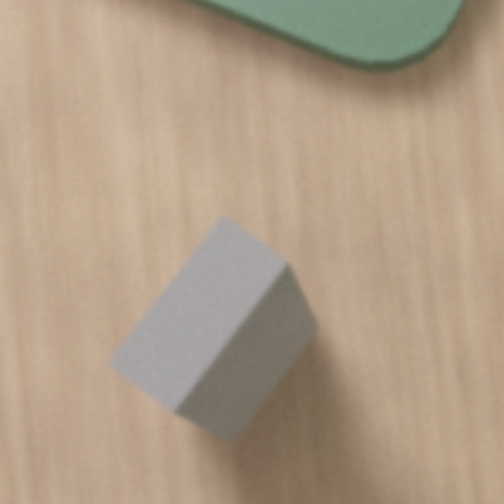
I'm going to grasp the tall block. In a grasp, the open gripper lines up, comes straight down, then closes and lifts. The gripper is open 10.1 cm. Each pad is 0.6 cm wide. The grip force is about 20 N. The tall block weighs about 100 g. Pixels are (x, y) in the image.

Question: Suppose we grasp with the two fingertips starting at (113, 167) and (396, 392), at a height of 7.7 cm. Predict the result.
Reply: It's held firmly, and lifts cleanly.
